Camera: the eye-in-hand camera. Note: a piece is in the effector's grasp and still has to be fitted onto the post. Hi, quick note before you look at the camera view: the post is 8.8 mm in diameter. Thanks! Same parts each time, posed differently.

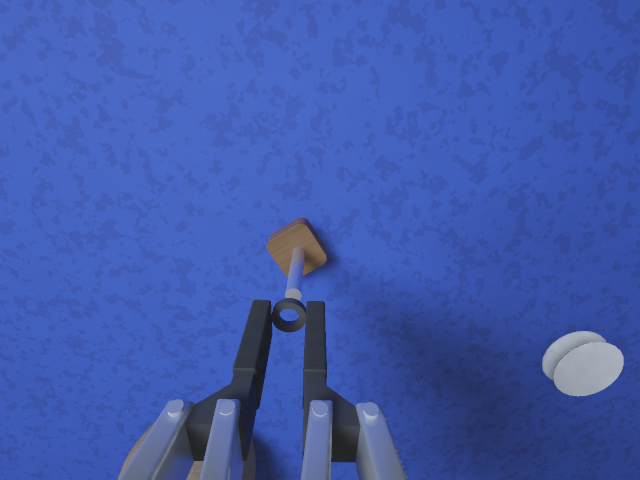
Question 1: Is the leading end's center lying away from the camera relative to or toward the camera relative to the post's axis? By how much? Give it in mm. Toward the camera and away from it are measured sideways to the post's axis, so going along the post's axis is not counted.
toward, 3.8 mm
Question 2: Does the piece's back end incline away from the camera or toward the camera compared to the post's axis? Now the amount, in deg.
toward, 0.4°
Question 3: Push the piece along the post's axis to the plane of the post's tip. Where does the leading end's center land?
(292, 289)

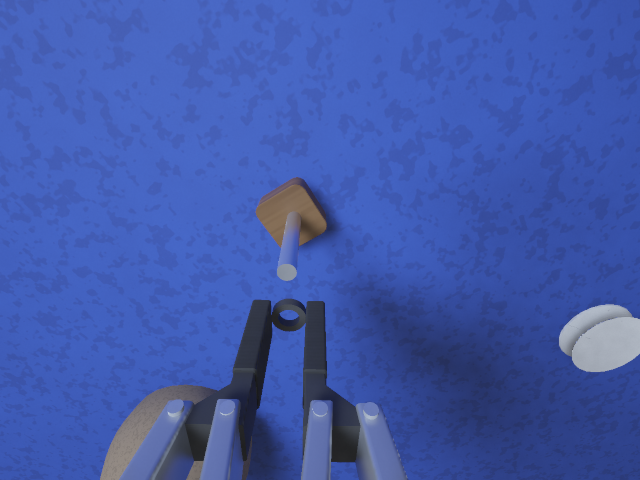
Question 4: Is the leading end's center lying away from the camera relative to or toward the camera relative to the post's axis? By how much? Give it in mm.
away, 21.5 mm
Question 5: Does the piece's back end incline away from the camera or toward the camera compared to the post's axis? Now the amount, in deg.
0.0°
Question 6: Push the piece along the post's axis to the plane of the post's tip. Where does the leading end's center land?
(289, 311)

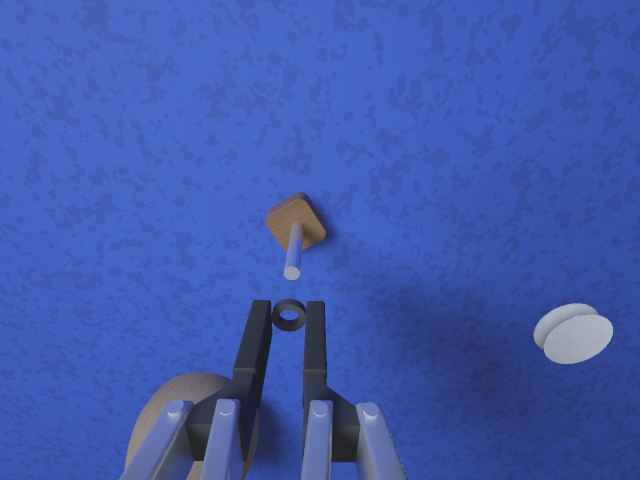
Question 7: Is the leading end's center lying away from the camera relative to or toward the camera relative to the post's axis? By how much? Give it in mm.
away, 2.7 mm
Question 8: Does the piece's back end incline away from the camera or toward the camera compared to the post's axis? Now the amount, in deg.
0.0°
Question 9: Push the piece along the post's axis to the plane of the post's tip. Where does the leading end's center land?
(293, 277)

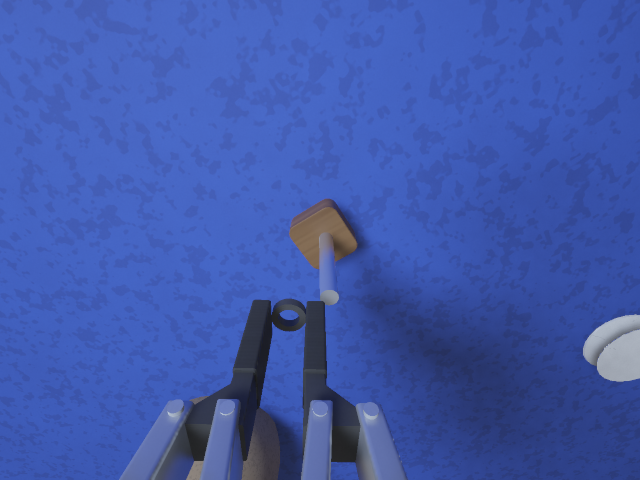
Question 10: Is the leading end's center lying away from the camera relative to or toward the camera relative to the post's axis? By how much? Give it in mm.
away, 8.0 mm
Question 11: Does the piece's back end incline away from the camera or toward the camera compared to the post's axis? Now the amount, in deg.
0.0°
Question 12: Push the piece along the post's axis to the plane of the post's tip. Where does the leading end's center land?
(289, 310)

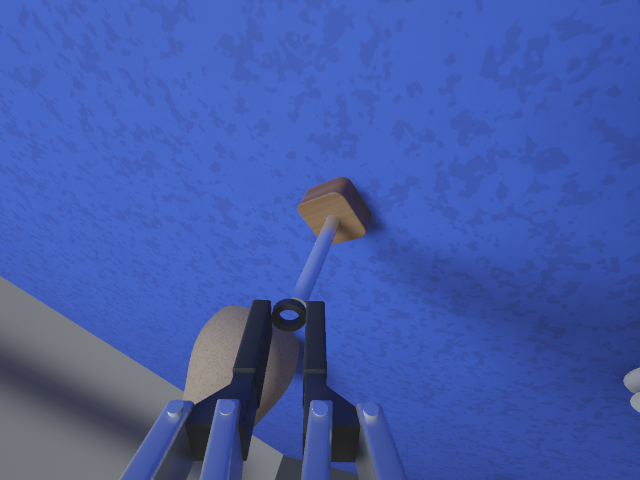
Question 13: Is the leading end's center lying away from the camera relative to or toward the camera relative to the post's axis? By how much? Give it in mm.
toward, 0.1 mm
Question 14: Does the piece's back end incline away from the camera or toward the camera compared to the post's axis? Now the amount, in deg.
toward, 24.1°
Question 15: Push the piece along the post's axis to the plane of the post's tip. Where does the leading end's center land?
(294, 301)

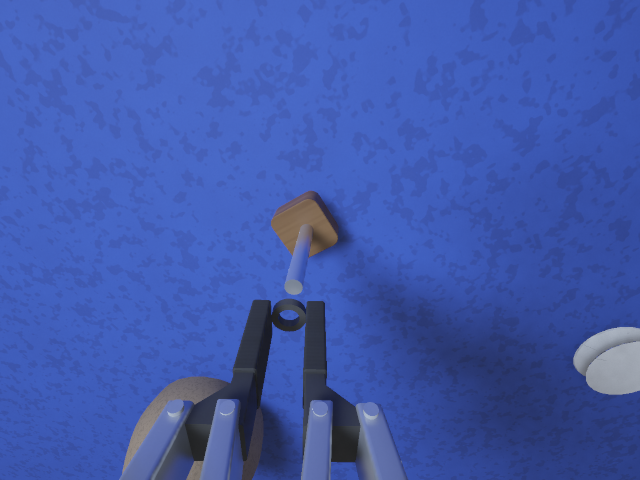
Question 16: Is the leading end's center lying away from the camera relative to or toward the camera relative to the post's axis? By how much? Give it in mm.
away, 9.8 mm
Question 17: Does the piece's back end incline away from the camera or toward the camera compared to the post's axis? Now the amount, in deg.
toward, 2.0°
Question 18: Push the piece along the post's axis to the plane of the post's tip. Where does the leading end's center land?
(291, 303)

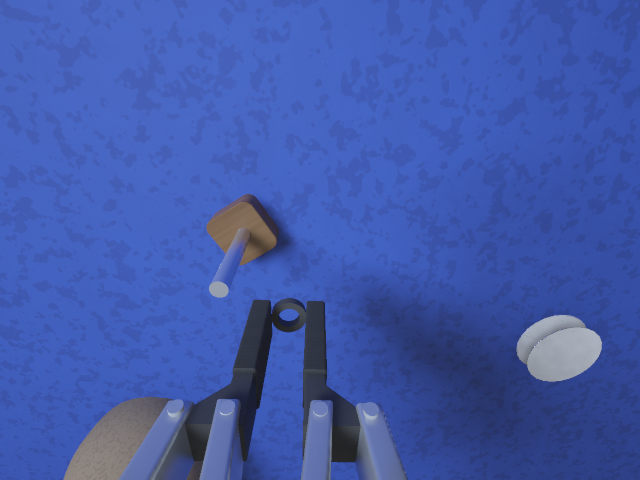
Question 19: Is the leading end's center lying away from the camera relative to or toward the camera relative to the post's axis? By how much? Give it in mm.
away, 2.4 mm
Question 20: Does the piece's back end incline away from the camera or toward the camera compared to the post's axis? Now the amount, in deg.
toward, 4.7°
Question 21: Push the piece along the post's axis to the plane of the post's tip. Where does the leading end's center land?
(289, 309)
